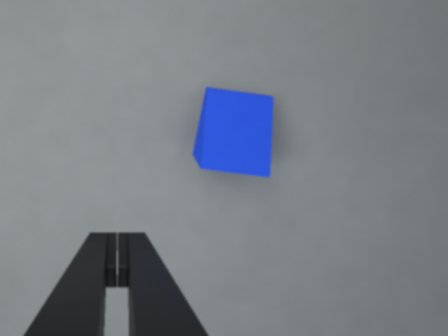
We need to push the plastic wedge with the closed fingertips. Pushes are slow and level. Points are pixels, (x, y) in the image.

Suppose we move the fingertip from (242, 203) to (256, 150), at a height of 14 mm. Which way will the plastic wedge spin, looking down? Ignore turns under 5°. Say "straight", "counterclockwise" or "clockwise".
counterclockwise
